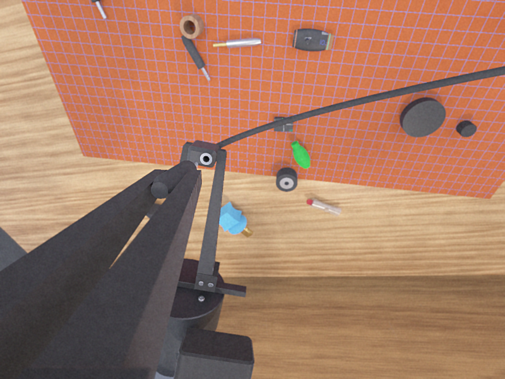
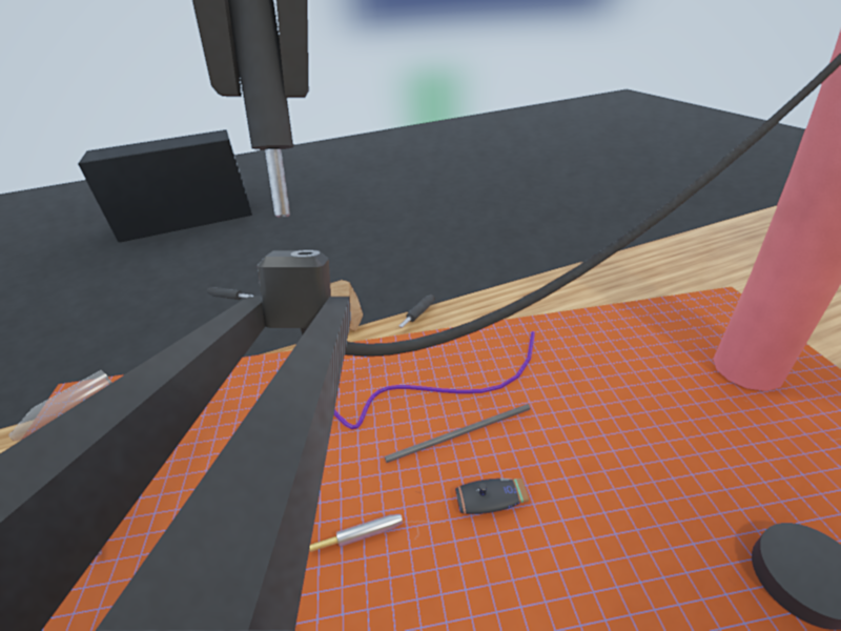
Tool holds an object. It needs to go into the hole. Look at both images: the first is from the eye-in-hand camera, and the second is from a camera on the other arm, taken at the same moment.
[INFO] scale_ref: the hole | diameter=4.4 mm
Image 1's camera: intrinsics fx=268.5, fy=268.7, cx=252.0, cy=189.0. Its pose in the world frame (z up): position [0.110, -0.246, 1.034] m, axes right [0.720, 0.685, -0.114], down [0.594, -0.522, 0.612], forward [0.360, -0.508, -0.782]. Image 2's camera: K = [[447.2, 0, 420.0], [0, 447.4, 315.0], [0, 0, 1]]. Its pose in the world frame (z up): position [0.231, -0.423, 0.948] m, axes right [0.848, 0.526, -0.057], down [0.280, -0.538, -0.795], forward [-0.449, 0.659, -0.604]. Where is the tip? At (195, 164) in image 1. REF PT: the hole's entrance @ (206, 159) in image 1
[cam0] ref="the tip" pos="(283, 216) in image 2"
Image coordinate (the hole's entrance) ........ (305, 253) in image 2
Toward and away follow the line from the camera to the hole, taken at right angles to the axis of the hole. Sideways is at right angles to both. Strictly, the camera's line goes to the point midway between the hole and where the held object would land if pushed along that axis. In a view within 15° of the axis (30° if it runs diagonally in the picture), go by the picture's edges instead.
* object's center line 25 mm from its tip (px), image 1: (183, 172)
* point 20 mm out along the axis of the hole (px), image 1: (200, 168)
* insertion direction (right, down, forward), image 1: [0.00, -0.38, 0.92]
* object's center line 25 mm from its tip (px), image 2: (268, 119)
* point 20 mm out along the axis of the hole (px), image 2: (298, 181)
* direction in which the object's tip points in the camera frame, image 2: [0.07, 0.96, 0.26]
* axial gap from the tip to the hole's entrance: 11 mm
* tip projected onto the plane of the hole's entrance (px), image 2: (287, 254)
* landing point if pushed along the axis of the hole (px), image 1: (198, 159)
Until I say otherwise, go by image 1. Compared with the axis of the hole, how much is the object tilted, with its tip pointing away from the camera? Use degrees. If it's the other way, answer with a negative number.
4
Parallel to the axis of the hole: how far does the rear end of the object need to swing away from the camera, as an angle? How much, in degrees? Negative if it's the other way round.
4
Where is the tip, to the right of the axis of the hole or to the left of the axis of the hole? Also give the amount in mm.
left, 4 mm
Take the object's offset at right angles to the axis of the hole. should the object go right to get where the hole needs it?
yes
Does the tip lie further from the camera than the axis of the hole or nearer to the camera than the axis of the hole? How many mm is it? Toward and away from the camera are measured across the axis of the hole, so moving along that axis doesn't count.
further, 3 mm
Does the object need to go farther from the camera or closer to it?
Closer to the camera, by 3 mm.
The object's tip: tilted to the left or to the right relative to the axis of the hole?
right
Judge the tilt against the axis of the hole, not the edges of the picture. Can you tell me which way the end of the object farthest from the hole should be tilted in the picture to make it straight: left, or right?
Right
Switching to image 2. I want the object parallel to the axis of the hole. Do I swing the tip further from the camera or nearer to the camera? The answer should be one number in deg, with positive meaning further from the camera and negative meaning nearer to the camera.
7
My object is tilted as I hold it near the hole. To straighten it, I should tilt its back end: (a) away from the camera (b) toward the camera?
b
